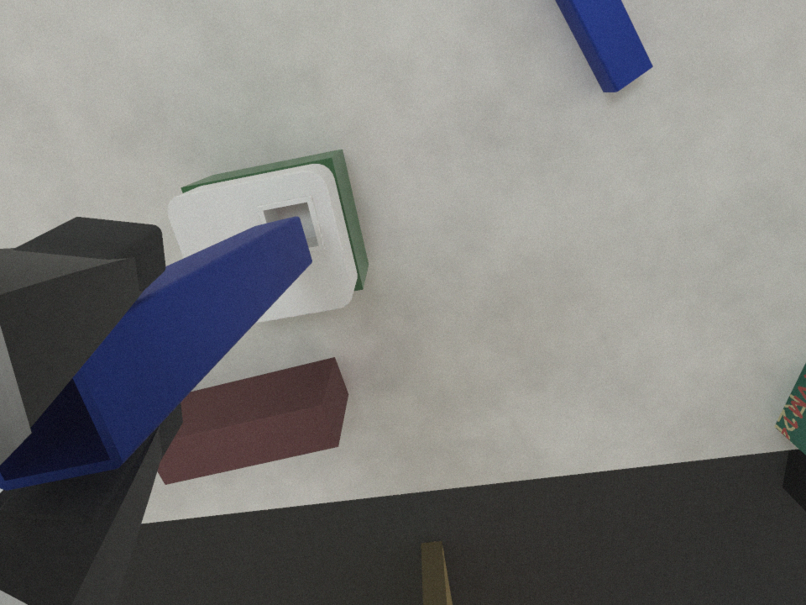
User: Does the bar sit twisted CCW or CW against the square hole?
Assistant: It sits twisted 2° CCW.
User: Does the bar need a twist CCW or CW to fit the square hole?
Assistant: It needs a 2° twist CW.
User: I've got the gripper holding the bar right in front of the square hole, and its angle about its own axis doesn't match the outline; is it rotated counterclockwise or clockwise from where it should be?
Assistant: It's rotated 2° counterclockwise from where it should be.
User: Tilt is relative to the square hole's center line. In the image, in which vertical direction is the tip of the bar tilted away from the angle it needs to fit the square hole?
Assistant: Down
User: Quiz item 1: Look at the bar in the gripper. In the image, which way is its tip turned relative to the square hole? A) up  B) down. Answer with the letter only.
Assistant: B
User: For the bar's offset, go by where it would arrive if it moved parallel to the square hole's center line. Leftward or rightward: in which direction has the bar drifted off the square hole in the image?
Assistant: Rightward
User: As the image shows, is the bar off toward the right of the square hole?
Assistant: Yes
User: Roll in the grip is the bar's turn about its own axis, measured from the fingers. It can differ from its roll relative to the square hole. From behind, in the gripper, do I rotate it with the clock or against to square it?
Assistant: with
